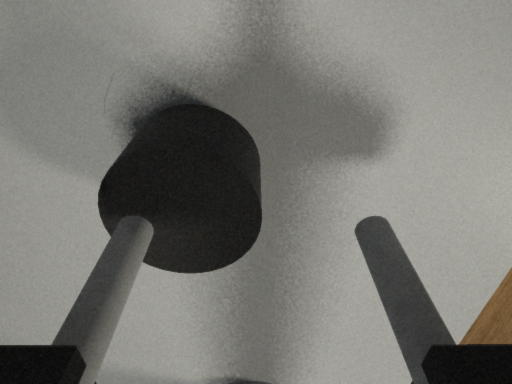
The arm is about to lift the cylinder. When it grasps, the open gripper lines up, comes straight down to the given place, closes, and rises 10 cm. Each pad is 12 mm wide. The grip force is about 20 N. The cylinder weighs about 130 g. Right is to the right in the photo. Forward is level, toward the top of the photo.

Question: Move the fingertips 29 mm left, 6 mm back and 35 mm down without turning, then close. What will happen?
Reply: It's held firmly, and lifts cleanly.

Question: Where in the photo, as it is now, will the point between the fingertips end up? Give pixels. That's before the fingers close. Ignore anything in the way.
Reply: (191, 189)

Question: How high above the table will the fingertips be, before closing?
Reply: 21 mm

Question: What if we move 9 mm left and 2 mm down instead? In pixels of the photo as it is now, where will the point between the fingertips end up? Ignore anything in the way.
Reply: (230, 223)

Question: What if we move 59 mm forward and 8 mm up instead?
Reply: (254, 56)

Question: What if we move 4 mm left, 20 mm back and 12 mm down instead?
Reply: (245, 245)

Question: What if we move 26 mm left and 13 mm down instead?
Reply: (187, 206)
